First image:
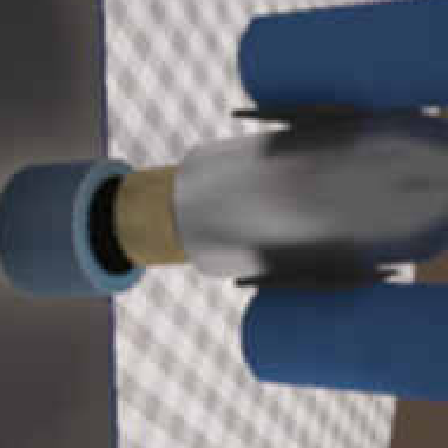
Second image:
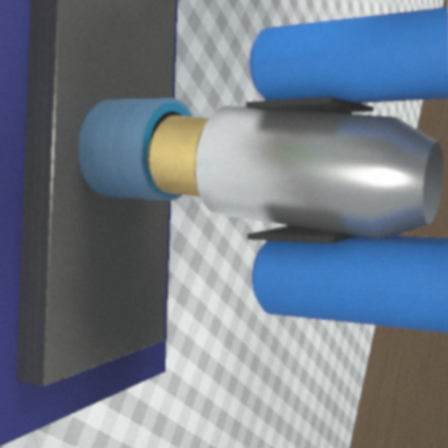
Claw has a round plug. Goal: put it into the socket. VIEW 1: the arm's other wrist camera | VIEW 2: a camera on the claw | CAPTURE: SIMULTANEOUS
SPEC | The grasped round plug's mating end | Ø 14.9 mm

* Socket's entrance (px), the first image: [117, 225]
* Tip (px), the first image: [133, 219]
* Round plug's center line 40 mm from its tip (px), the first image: [382, 189]
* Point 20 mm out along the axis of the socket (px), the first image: [235, 221]
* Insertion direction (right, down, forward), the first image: [-0.89, 0.06, 0.46]
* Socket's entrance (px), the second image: [172, 149]
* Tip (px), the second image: [164, 153]
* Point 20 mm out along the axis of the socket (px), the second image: [261, 151]
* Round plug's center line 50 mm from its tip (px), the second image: [419, 181]
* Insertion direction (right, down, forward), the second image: [-0.89, -0.02, 0.46]
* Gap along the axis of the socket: 1 mm
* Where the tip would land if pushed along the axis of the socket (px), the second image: [161, 153]
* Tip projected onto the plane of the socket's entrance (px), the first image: [131, 220]
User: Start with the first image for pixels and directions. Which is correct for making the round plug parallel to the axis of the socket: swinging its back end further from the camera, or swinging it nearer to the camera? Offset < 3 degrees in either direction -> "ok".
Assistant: ok
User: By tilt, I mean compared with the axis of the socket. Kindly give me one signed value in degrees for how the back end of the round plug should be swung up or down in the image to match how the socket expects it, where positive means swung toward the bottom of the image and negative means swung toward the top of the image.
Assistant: +4°
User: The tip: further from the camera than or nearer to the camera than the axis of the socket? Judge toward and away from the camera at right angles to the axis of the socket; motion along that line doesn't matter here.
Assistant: Further
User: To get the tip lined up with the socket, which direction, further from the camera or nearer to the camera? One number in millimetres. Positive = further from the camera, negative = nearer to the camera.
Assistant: -3
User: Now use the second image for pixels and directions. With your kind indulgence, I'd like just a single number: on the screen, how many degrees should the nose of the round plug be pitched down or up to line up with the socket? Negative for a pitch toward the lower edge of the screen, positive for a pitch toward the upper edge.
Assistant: -4°
